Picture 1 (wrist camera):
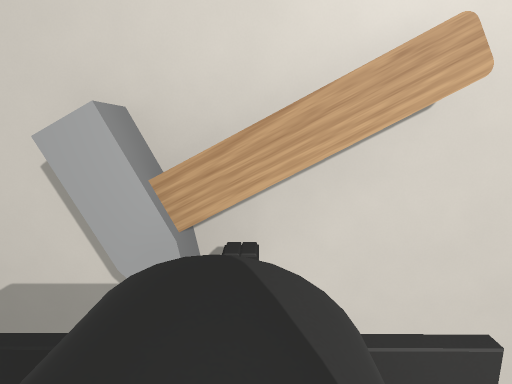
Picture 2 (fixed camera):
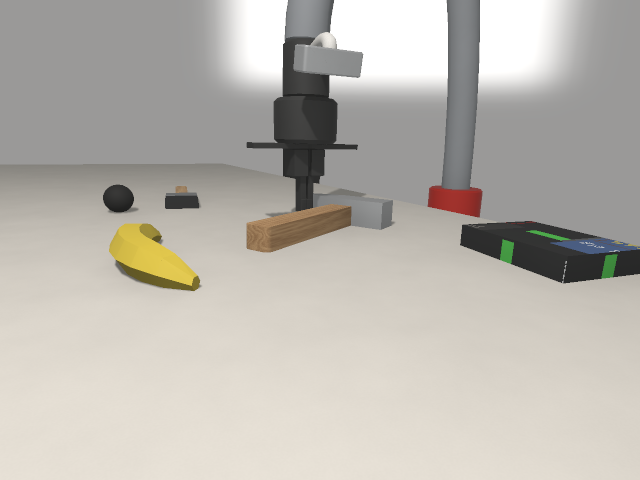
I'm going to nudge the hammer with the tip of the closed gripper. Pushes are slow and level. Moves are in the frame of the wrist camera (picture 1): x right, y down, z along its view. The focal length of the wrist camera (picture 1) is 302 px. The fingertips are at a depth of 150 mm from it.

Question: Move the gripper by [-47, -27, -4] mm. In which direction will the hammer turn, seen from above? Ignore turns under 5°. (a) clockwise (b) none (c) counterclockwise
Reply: b
